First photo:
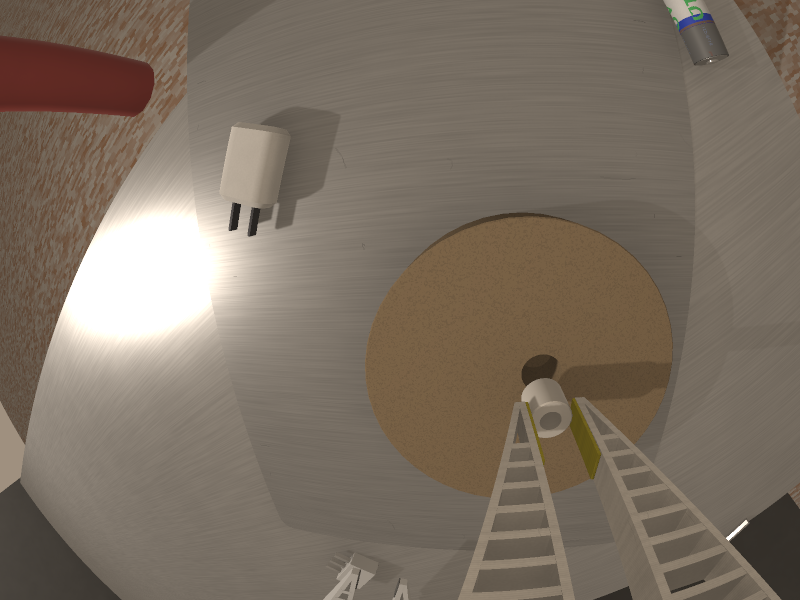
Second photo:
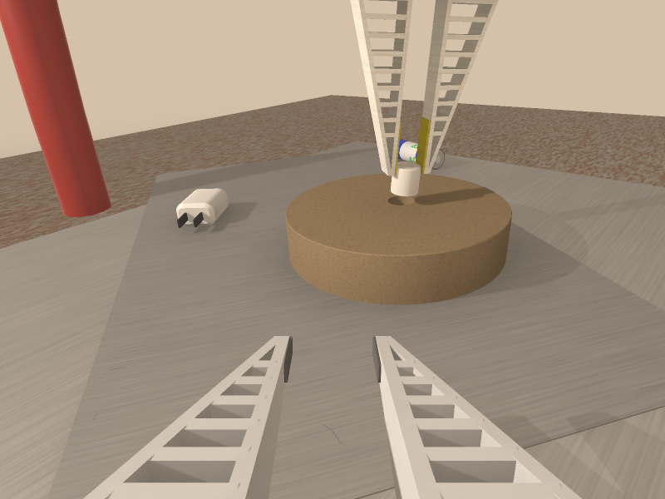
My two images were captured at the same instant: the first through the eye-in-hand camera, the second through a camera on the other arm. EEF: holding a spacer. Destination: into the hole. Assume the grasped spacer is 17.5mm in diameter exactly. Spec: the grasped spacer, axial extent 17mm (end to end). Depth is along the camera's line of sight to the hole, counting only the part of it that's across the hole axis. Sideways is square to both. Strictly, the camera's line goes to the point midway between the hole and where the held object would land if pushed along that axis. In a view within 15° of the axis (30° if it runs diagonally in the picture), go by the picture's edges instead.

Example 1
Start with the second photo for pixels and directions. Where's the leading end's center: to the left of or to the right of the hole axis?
Right
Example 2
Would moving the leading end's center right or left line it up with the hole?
Left
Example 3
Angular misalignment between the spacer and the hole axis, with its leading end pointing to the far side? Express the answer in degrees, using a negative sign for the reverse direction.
1
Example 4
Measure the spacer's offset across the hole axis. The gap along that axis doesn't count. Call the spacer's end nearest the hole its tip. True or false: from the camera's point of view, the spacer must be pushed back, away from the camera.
True
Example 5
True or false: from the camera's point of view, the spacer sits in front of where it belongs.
True
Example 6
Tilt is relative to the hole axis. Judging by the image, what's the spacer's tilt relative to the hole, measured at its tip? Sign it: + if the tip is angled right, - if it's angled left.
-5°
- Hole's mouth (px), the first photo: (541, 373)
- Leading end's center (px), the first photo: (541, 396)
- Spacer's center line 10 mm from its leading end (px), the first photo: (546, 410)
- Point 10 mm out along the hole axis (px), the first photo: (545, 384)
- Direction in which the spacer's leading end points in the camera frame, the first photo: [0.12, -0.32, 0.94]
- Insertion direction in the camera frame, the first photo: [0.20, -0.28, 0.94]
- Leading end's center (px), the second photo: (404, 191)
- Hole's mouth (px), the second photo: (401, 200)
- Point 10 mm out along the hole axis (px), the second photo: (401, 186)
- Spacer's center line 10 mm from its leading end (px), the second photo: (405, 176)
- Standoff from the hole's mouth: 8.4 mm
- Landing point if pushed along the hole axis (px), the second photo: (403, 203)
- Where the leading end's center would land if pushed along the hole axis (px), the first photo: (539, 386)
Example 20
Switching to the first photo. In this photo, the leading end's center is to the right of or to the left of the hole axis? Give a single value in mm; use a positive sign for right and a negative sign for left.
-2.6
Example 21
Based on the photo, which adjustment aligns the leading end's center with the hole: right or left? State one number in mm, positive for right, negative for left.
2.6
